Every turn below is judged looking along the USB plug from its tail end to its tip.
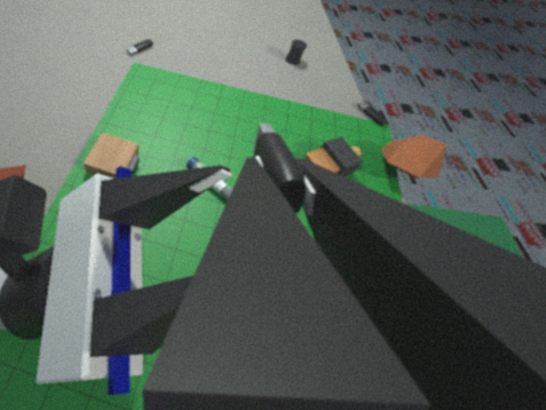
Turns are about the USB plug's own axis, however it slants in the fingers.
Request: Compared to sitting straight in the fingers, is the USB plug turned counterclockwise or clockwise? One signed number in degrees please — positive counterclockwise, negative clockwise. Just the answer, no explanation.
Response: -6.5
